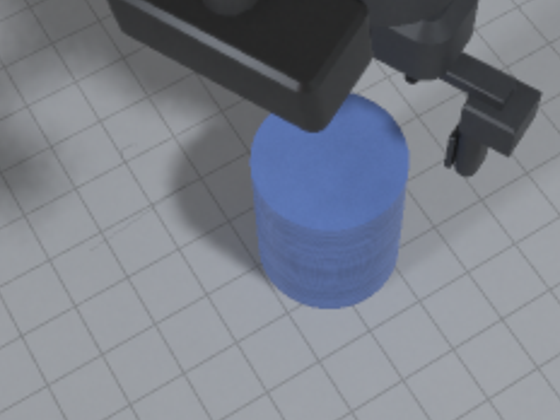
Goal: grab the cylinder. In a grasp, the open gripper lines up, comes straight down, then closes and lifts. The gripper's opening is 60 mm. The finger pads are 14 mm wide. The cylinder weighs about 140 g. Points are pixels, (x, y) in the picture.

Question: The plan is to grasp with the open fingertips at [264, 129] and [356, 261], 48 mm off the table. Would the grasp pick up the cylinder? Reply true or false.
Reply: true
